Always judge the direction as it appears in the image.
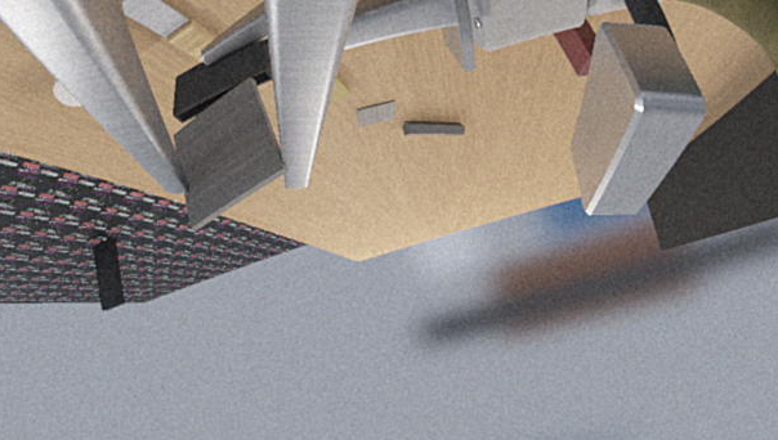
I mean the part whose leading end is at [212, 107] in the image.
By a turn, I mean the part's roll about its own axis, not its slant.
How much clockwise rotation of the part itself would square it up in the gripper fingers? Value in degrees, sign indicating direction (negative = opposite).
29
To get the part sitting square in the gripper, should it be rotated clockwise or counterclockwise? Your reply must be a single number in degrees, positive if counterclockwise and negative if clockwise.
-29
